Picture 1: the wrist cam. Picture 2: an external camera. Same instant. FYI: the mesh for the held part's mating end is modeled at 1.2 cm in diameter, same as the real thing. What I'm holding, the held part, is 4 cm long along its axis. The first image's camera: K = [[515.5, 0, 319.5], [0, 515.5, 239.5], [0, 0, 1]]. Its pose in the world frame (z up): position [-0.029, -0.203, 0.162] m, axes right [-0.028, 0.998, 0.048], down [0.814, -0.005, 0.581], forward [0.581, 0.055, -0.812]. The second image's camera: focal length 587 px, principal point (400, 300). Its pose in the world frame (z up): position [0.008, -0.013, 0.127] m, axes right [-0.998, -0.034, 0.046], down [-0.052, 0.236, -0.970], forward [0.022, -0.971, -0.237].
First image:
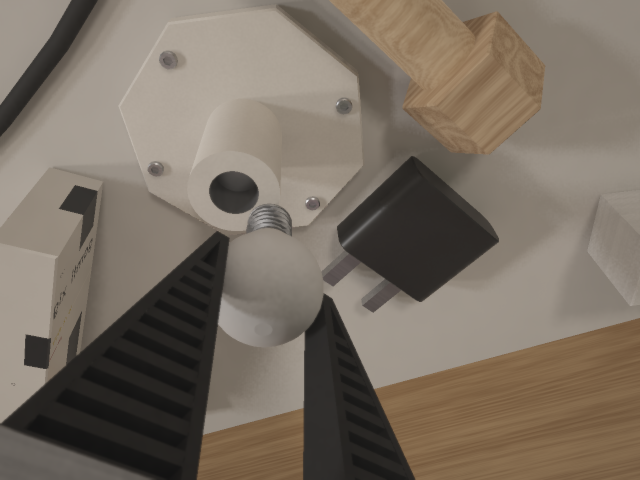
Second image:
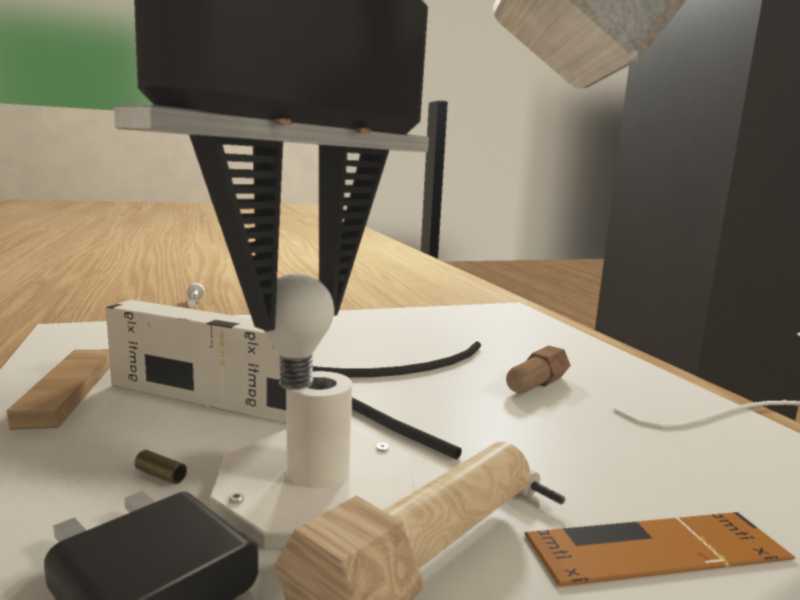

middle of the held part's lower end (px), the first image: (269, 221)
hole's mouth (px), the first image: (234, 193)
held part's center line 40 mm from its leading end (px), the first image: (263, 329)
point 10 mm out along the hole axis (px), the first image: (230, 213)
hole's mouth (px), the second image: (319, 383)
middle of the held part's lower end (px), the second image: (295, 384)
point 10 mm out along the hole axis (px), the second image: (320, 357)
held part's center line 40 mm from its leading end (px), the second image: (296, 274)
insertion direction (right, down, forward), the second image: [-0.05, 0.97, 0.24]
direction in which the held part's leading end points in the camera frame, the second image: [-0.05, 0.97, 0.24]
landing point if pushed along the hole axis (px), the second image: (295, 391)
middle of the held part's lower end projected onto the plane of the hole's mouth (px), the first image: (270, 215)

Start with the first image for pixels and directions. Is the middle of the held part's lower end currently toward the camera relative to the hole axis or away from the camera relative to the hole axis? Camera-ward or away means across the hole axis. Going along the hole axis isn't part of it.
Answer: away

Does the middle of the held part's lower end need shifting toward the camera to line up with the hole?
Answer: yes

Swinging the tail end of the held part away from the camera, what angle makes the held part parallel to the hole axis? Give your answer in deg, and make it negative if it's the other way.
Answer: 0.0

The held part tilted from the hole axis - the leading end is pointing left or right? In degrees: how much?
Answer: right, 0.1 degrees

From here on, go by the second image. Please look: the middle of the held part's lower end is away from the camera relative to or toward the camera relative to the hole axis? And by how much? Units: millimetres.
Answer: toward, 8 mm

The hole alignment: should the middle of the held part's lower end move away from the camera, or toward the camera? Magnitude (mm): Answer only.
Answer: away, 8 mm
